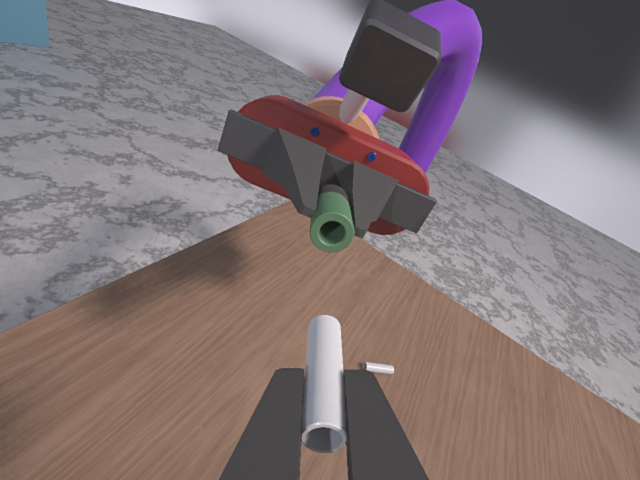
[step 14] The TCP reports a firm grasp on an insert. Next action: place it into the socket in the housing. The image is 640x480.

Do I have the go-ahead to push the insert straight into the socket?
No. Shift the insert 3 mm right and 2 mm closer to the camera. Then slide it straight in.
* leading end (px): (324, 327)
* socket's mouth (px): (331, 233)
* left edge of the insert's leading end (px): (308, 328)
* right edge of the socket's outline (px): (344, 233)
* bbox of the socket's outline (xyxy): [319, 221, 344, 244]
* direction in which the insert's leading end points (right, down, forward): [0.04, -0.42, 0.91]
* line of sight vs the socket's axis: 26°
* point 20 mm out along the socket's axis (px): (333, 261)
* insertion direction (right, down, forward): [0.03, -0.45, 0.89]
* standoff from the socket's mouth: 47 mm
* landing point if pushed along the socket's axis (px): (323, 238)
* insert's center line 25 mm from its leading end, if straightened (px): (325, 430)
